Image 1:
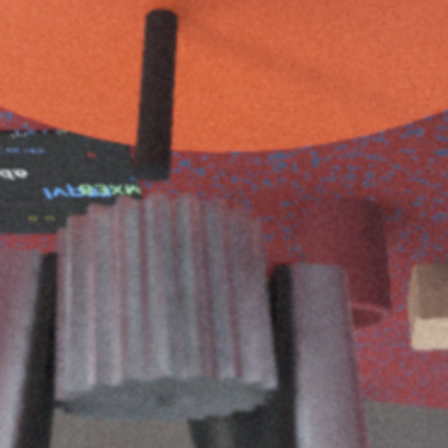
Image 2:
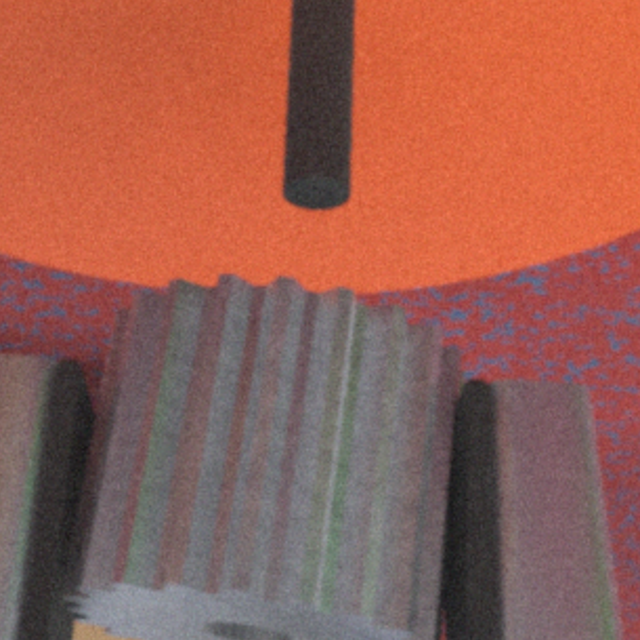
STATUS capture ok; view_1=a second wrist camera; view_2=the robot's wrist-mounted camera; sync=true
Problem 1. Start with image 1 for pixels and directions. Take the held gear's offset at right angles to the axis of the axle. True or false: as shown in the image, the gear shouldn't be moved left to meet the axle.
False

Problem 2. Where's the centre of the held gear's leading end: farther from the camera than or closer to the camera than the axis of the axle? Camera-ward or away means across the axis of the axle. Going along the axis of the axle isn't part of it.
Closer

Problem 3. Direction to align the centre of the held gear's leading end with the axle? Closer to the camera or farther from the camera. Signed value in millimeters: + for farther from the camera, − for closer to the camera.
4

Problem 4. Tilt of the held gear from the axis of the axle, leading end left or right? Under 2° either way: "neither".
Left
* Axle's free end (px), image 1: (152, 173)
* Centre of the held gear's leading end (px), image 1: (159, 237)
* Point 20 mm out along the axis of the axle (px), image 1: (143, 309)
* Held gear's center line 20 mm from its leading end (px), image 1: (166, 391)
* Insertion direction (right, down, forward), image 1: [0.05, -0.90, 0.44]
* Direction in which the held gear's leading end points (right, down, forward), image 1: [-0.05, -0.90, 0.44]
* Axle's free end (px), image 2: (316, 194)
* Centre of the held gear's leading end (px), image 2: (288, 352)
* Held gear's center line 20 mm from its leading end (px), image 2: (249, 617)
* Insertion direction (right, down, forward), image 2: [0.05, -0.90, 0.44]
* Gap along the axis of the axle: 11 mm
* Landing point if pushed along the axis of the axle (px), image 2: (293, 217)
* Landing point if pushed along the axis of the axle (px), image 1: (163, 160)

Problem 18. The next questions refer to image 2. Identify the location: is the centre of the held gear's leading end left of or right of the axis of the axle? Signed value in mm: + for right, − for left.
-2

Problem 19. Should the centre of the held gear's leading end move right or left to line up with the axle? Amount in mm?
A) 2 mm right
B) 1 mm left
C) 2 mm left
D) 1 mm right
A
